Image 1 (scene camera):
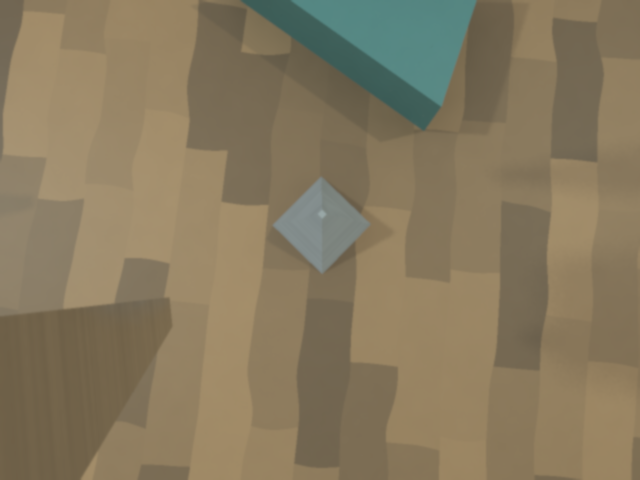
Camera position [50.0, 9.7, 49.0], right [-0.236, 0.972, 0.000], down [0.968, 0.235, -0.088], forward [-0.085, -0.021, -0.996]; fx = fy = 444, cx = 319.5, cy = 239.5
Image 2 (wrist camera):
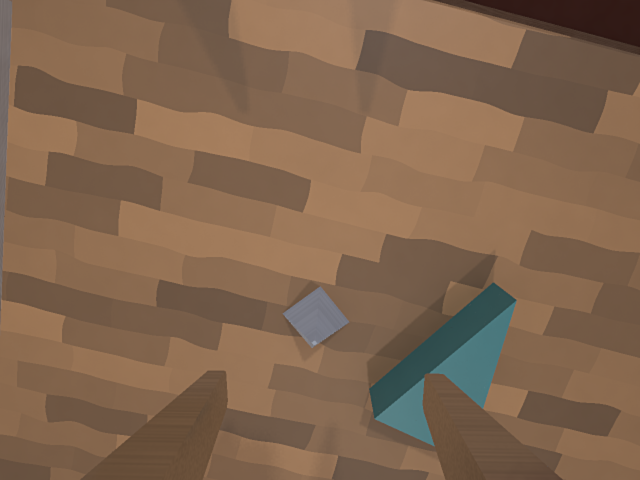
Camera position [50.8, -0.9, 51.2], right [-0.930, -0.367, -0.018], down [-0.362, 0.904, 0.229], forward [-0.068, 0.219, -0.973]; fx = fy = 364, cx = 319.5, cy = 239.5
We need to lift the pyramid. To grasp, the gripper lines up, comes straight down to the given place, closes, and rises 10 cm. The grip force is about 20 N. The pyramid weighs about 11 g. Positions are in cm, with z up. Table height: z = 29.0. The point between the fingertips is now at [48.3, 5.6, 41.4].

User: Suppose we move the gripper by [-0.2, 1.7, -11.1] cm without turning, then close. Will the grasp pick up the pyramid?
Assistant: No

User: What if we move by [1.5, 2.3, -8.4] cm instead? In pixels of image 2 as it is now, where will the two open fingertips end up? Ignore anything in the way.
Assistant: [229, 316] and [340, 317]

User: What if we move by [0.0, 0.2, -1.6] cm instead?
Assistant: [237, 361] and [409, 364]

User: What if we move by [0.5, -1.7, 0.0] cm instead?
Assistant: [230, 333] and [434, 336]

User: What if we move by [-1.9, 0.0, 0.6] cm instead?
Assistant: [282, 422] and [488, 425]
